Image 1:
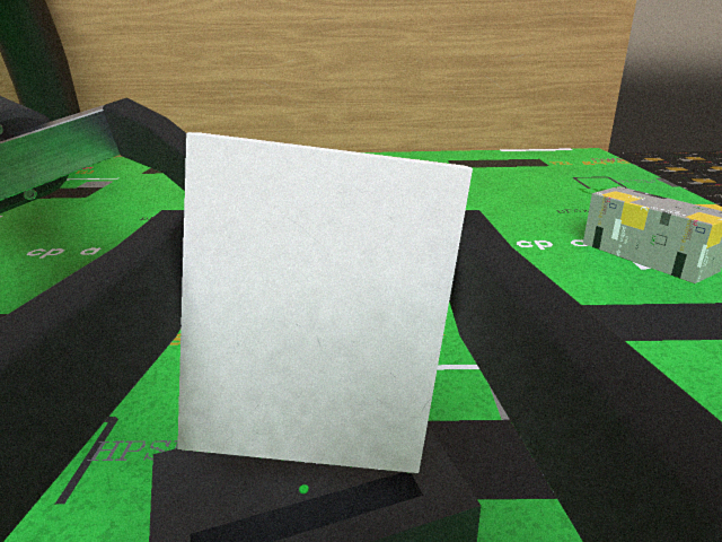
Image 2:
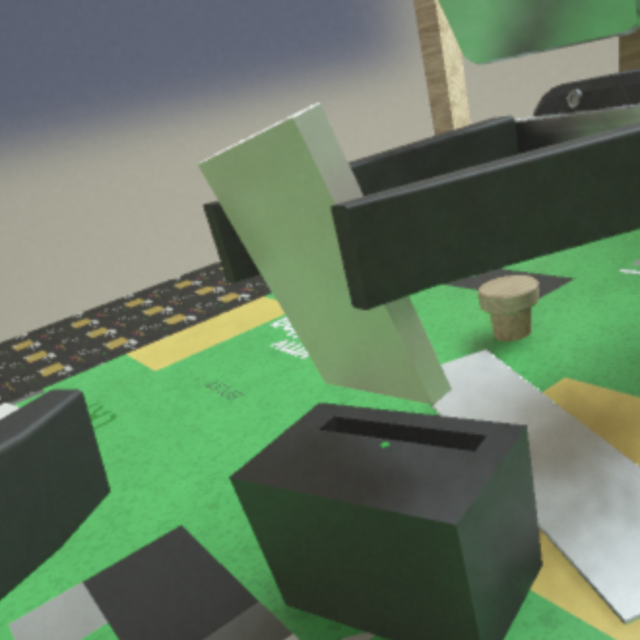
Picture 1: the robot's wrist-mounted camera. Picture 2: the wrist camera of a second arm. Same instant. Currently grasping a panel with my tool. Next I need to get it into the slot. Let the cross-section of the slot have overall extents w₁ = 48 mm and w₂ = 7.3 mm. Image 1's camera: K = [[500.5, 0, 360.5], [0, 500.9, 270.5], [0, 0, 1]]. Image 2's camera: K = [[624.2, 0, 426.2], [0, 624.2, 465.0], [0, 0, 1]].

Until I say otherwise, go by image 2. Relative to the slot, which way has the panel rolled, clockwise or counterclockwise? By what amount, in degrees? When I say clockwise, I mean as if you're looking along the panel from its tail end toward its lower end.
Clockwise, 19°

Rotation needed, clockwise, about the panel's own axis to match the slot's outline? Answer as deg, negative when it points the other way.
-19

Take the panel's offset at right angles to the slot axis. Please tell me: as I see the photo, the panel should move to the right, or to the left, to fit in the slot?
To the right

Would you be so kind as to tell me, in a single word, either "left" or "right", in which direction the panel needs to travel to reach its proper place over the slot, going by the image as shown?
right

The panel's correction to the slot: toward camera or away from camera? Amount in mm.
Away from camera, 2 mm.

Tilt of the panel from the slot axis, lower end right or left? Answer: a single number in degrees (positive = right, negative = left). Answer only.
13

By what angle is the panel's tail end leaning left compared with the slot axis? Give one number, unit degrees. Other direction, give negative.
13
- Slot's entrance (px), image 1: [310, 514]
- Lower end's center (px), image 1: [300, 452]
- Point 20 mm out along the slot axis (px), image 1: [304, 440]
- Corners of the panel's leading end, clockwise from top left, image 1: [187, 432], [415, 455], [418, 474], [177, 450]
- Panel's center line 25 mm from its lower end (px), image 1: [312, 336]
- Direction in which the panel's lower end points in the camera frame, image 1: [-0.12, 0.96, 0.26]
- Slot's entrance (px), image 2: [398, 432]
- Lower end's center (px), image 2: [382, 386]
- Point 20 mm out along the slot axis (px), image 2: [380, 362]
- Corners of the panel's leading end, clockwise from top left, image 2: [325, 383], [341, 371], [452, 389], [433, 405]
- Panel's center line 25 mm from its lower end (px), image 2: [333, 294]
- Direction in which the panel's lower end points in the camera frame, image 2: [0.40, 0.76, 0.52]
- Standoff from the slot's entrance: 15 mm
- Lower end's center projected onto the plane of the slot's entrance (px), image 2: [395, 437]
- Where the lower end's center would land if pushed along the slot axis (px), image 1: [305, 505]
